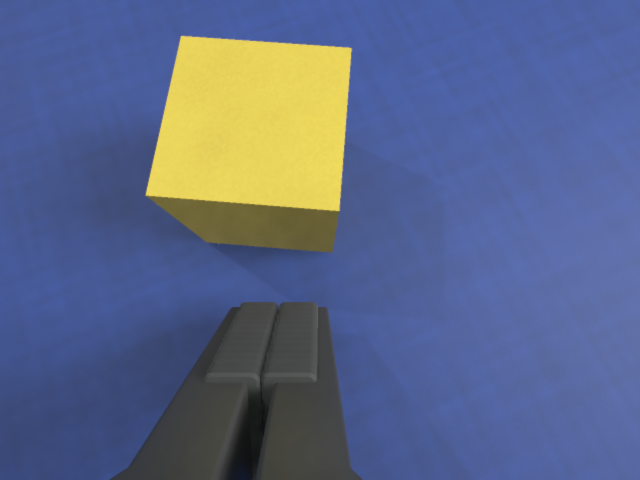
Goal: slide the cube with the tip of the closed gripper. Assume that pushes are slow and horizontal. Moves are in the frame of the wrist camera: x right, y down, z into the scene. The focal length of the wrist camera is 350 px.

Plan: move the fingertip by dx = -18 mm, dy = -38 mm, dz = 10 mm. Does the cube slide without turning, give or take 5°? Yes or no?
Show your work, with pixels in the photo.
The push goes from (280, 344) to (218, 197).
In the photo, it goes mostly up.
The center of mass is at (267, 160). Projected to the push's height, it's at (273, 177).
The push's line passes left of the center of mass.
Pushing up, left of the center of mass, turns it clockwise.
Answer: No
